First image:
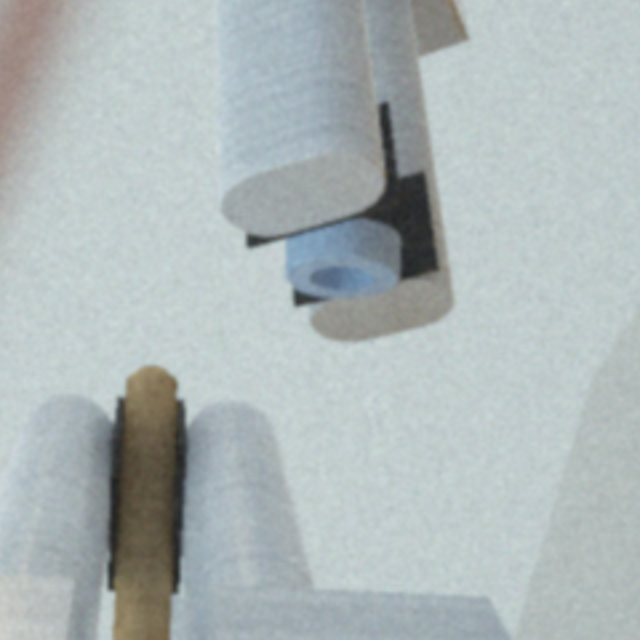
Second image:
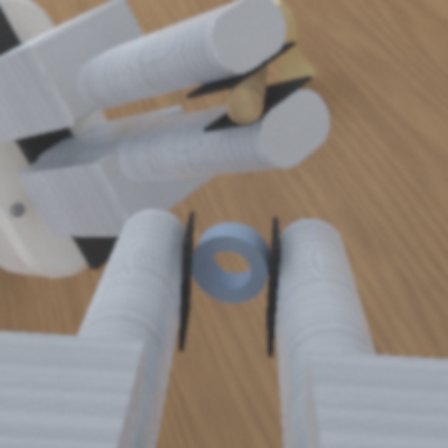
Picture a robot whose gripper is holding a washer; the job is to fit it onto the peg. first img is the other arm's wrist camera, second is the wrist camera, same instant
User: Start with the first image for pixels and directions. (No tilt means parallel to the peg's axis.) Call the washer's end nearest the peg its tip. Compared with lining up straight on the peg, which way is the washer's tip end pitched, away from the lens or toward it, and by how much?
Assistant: Away from the lens, 8°
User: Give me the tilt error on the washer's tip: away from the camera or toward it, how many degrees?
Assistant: Away from the camera, 8°
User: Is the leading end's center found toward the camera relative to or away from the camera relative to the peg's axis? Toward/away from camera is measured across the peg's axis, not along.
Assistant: Toward
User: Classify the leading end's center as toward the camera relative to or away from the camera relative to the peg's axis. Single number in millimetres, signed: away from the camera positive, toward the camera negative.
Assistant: -11.6
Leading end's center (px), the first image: (341, 278)
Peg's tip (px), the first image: (152, 371)
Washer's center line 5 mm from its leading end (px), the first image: (342, 244)
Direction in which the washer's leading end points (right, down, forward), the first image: [-0.09, 0.94, -0.32]
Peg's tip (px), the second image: (243, 108)
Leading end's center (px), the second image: (234, 255)
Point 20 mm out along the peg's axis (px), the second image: (237, 137)
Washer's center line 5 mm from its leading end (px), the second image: (229, 268)
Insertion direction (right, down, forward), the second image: [0.08, -0.31, 0.95]
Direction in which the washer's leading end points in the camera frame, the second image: [0.19, -0.41, 0.89]
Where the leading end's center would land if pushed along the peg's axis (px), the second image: (236, 238)
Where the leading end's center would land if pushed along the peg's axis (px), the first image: (343, 333)
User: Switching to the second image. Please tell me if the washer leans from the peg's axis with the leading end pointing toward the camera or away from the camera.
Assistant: Toward
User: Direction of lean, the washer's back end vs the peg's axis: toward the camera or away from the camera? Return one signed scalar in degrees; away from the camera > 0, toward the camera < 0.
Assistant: 7
